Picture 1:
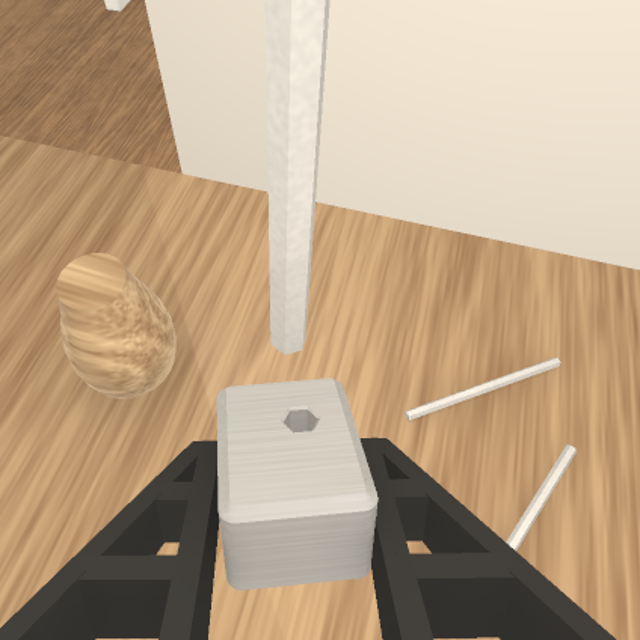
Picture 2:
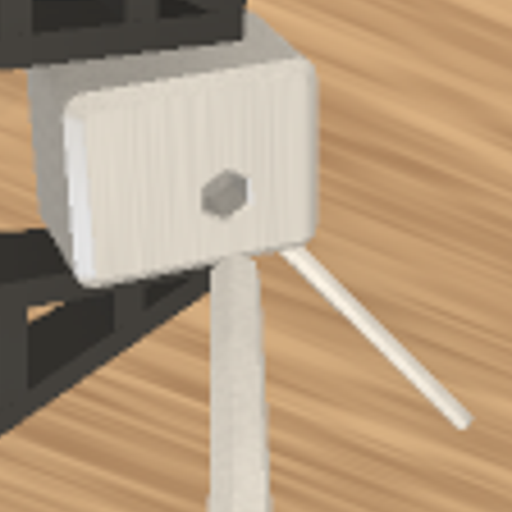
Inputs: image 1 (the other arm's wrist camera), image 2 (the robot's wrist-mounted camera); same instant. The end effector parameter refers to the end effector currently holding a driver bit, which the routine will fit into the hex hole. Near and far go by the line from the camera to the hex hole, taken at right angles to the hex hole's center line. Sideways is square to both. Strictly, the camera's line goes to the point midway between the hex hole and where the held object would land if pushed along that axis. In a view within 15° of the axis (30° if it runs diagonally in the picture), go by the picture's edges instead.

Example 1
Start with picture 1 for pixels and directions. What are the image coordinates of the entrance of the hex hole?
(300, 418)
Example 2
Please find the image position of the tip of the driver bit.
(288, 340)
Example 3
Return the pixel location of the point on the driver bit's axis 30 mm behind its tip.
(294, 124)
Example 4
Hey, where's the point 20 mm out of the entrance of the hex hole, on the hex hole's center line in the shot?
(300, 304)
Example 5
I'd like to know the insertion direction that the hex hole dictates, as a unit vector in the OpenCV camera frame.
[0.04, 0.86, 0.51]
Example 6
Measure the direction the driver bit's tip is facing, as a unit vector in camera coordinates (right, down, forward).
[0.02, 0.64, 0.77]
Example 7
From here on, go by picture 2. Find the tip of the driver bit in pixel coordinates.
(235, 274)
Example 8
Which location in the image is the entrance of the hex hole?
(227, 196)
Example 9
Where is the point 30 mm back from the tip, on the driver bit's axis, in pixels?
(239, 478)
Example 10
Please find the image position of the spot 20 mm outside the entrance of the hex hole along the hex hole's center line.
(305, 290)
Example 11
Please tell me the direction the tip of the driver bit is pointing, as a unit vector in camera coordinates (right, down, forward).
[0.01, -0.46, 0.89]
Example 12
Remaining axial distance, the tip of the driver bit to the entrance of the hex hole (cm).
1.9 cm
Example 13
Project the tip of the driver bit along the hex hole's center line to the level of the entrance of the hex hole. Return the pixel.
(167, 185)
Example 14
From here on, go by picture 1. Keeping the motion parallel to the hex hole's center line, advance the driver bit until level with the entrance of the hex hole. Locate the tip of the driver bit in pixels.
(290, 451)
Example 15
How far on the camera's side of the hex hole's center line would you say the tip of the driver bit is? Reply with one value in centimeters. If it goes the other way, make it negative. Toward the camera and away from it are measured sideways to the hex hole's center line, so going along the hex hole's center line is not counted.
0.6
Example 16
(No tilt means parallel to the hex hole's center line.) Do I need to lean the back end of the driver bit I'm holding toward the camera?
No.
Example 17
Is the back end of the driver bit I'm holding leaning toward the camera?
Yes.
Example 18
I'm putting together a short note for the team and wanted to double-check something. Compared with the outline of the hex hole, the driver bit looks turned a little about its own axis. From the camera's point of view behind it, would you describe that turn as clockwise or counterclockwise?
Counterclockwise
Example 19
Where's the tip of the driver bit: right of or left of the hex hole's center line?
left
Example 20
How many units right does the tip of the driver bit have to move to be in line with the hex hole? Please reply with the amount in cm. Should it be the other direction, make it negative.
0.2
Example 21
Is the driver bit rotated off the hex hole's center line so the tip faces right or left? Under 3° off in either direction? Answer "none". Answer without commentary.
none
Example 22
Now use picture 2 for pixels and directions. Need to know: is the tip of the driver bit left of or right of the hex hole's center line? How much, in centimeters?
left, 0.4 cm
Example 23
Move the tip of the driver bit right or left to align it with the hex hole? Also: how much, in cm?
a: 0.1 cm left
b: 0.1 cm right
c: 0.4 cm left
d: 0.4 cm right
d
